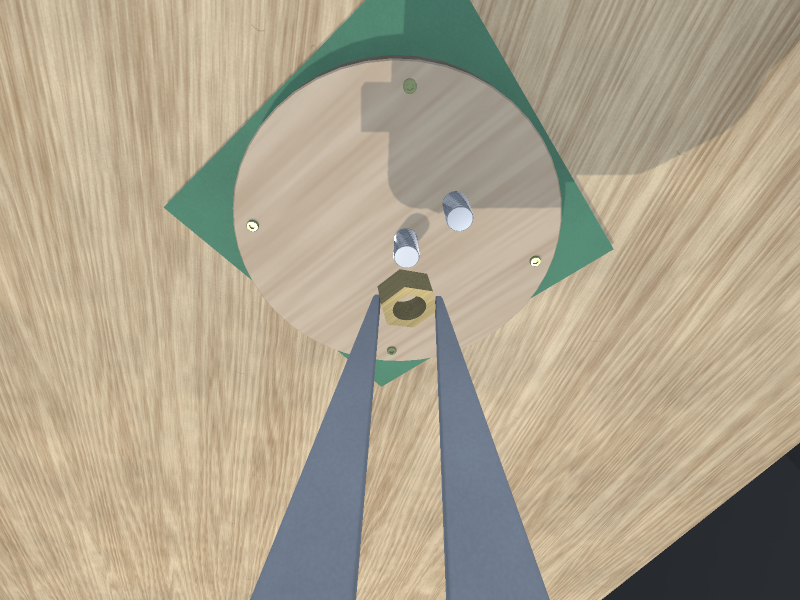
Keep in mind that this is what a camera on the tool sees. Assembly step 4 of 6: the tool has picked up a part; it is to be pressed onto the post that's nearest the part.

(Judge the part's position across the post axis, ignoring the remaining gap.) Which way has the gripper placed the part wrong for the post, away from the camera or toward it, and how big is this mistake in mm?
Toward the camera, 3 mm.

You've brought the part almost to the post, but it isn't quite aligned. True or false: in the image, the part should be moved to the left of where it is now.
False

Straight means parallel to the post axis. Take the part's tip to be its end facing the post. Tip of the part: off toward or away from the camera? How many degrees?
Toward, 10°

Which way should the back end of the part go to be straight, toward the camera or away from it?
Toward the camera, by 10°.

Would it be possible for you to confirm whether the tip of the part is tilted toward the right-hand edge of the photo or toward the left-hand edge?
It is tilted toward the left-hand edge.

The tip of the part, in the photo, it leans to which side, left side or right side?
left

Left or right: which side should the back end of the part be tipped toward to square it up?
Left
